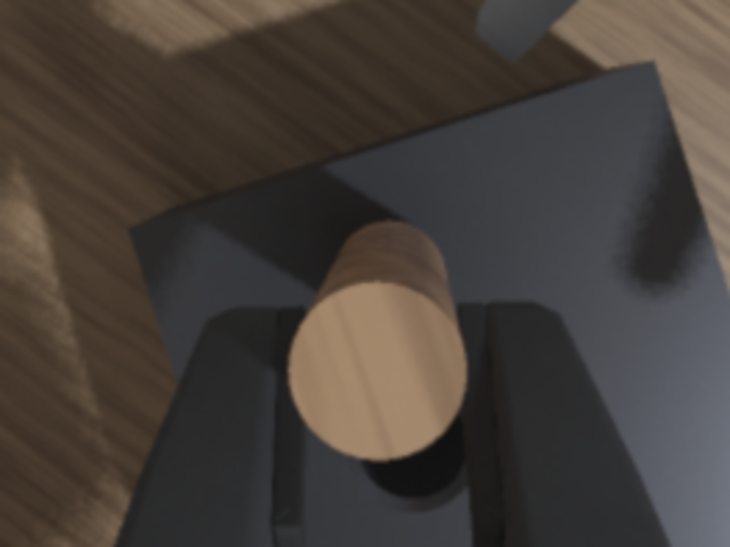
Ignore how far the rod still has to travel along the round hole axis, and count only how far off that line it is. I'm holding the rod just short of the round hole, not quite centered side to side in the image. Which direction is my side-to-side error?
Leftward.
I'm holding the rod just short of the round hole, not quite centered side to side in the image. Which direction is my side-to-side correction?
Rightward.
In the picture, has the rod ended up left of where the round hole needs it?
Yes
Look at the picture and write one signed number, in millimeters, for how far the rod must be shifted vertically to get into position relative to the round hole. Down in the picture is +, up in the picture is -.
+20.3 mm
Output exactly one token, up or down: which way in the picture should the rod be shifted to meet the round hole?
down
